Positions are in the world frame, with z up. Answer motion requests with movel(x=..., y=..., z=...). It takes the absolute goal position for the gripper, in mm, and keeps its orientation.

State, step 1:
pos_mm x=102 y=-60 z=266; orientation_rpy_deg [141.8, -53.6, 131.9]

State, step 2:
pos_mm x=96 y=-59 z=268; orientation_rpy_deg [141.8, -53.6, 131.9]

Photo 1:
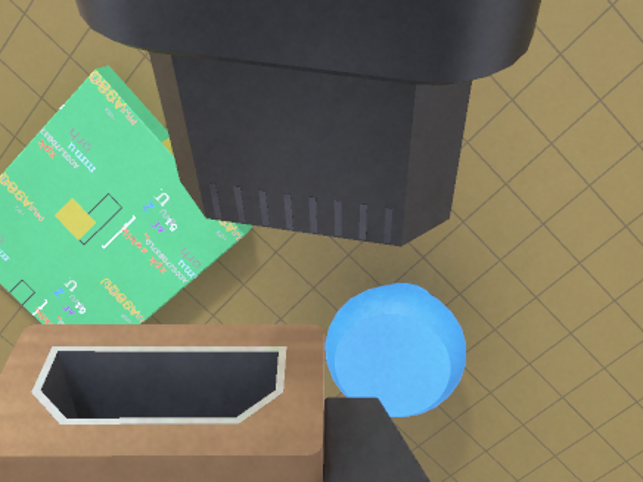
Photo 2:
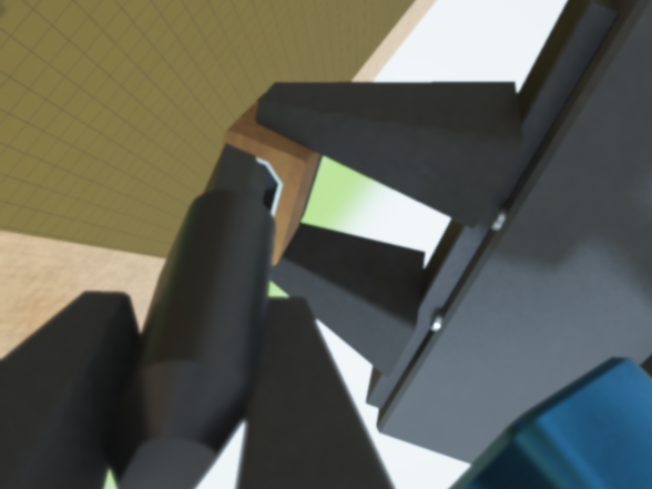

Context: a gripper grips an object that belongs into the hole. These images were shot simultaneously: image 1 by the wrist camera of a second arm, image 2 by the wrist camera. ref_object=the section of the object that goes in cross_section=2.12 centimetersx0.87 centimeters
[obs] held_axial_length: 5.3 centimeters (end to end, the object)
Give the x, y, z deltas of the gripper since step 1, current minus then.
x=-6 y=1 z=2

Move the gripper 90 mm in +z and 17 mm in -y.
movel(x=96, y=-76, z=358)
